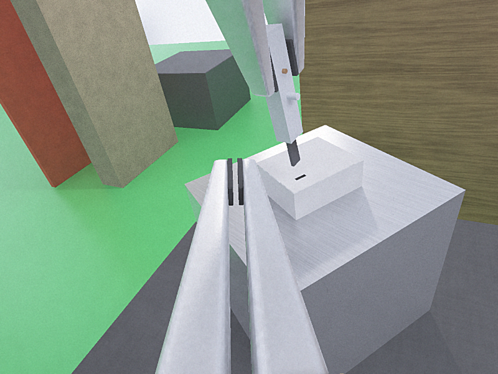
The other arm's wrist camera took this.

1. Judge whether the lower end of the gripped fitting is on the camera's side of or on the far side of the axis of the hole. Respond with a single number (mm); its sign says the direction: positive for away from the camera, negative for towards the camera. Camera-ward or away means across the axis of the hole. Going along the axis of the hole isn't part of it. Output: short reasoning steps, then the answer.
Tip at (295, 162), hole at (300, 177)
Gap along the axis ≈ 14.0 mm
Pushed straight in, it lands at (297, 183)
Its miss has a component of 6.5 px towards the camera
Scale that way ≈ 1.01 px/mm
Offset = 6.5 / 1.01 = 6.4 mm
Answer: -6.4

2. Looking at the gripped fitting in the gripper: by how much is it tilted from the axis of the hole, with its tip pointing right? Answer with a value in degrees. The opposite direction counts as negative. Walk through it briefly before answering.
Tip at (295, 162)
50 mm back along its center line: (275, 74)
If it were straight, that would be at (289, 69)
The difference has a component of 13.4 px left
At about 2.25 px/mm, that's 13.4 / 2.25 = 6.0 mm
Its top leans asin(6.0 / 50) = 7° that way, so its tip points right
Answer: 7

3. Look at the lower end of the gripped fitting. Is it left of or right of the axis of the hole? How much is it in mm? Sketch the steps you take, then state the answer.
Tip at (295, 162), hole at (300, 177)
Gap along the axis ≈ 14.0 mm
Pushed straight in, it lands at (297, 183)
Its miss has a component of 3.5 px left
Scale that way ≈ 1.76 px/mm
Offset = 3.5 / 1.76 = 2.0 mm
Answer: 2.0 mm left

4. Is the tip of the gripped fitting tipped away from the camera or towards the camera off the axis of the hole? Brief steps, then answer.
If it were straight, the gripped fitting would be seen about 58° from end-on
It's seen about 54° from end-on
Its top leans 58 - 54 = 4° towards the camera, so its tip points away from the camera
Answer: Away

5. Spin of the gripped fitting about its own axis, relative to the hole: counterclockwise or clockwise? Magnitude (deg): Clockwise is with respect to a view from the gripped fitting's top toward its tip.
Unclear from this view: probably between 13° counterclockwise and 49° counterclockwise. A closer look or another angle would help.
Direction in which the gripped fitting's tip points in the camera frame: [0.27, 0.74, 0.61]
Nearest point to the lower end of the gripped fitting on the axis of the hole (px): (299, 156)
